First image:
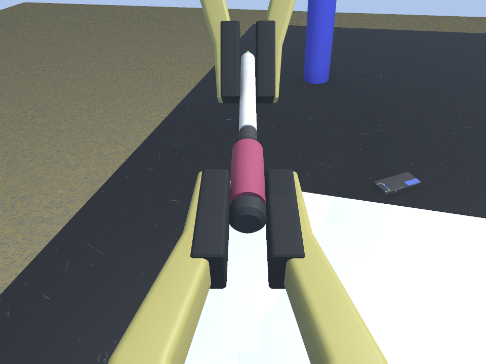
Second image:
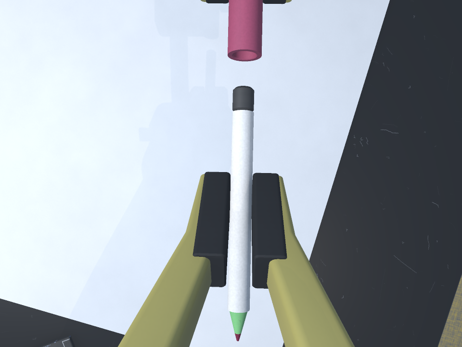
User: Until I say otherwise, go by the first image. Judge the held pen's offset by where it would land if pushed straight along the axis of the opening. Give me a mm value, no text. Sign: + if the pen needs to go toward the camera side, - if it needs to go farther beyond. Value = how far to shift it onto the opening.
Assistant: 5
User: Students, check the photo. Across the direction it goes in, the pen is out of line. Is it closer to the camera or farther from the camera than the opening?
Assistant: Farther
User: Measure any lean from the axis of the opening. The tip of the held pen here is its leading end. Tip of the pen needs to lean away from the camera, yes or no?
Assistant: No
